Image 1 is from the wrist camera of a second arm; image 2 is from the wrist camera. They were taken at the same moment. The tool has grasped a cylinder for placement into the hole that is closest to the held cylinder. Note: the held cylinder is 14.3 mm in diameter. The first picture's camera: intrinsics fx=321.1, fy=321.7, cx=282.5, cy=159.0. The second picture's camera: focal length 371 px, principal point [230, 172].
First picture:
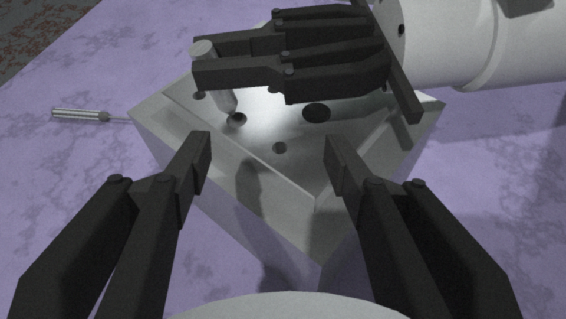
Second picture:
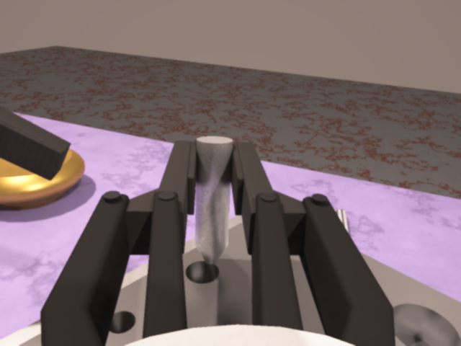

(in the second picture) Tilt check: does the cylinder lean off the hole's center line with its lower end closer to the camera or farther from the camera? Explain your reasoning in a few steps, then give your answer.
If it were straight, the cylinder would be seen about 51° from end-on
It's seen about 60° from end-on
Its top leans 60 - 51 = 9° farther from the camera, so its lower end points closer to the camera
Answer: Closer
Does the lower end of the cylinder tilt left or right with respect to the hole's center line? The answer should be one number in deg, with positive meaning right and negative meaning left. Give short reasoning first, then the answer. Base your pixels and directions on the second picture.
Lower end at [210, 261]
50 mm back along its center line: [214, 149]
If it were straight, that would be at [214, 155]
The difference has a component of 0.4 px right
At about 2.58 px/mm, that's 0.4 / 2.58 = 0.2 mm
Its top leans asin(0.2 / 50) = 0° that way
Answer: 0
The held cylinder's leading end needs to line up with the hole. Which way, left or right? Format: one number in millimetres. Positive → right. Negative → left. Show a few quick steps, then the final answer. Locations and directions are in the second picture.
Lower end at [210, 261], hole at [202, 271]
Gap along the axis ≈ 3.6 mm
Pushed straight in, it lands at [210, 267]
Its miss has a component of 8.2 px right
Scale that way ≈ 2.3 px/mm
Offset = 8.2 / 2.3 = 3.6 mm
Answer: -3.6
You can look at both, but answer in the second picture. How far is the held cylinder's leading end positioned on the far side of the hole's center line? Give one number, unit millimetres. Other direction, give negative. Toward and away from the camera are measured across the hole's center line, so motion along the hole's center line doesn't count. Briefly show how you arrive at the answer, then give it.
The second picture: lower end at [210, 261], hole at [202, 271]
The first picture: lower end at [231, 112], hole at [236, 119]
Let g be the gap along the axis, d the offset away from the second picture's camera, and s the offset to the right in the second picture
s ≈ 3.6 mm
In the second picture it looks 4.4 mm out along the axis: 0.75 g + 0.66 d - 0.01 s = 4.4
In the first picture it looks -2.2 mm across the axis (right is positive): -0.99 d + 0.13 s = -2.2
Solving: g = 3.5 mm, d = 2.7 mm
Answer: 2.7
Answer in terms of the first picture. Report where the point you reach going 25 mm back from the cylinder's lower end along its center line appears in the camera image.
[218, 86]
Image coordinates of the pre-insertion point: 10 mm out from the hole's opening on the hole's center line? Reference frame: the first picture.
[234, 109]
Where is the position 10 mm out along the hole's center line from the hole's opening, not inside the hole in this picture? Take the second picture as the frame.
[202, 253]
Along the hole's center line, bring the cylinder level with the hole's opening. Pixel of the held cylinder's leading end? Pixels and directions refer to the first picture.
[232, 116]
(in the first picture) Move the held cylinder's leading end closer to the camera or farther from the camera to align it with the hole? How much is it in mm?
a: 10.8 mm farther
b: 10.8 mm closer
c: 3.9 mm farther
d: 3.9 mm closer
d
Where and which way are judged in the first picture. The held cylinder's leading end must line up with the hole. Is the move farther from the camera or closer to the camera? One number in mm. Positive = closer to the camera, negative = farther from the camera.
3.9
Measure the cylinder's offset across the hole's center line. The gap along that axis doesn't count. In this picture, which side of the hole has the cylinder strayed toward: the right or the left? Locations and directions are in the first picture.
It has strayed toward the left.
